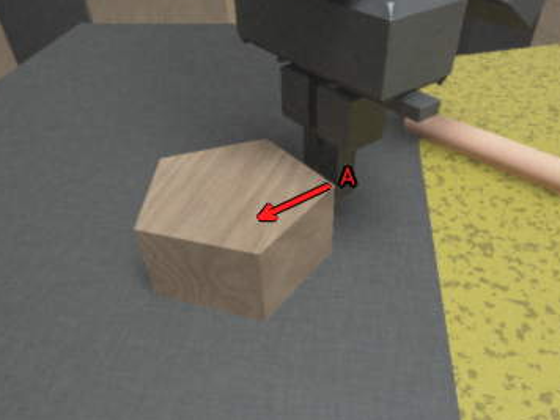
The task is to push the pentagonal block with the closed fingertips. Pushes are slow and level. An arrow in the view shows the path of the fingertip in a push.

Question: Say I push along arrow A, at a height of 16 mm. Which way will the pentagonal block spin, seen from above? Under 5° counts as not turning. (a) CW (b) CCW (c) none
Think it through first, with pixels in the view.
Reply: The push goes from (327, 186) to (260, 217).
In the view, it goes mostly left.
The center of mass is at (235, 222). Projected to the push's height, it's at (236, 227).
The push's line passes through the center of mass.
Pushing left, through the center of mass, slides it with almost no turn.
Answer: c
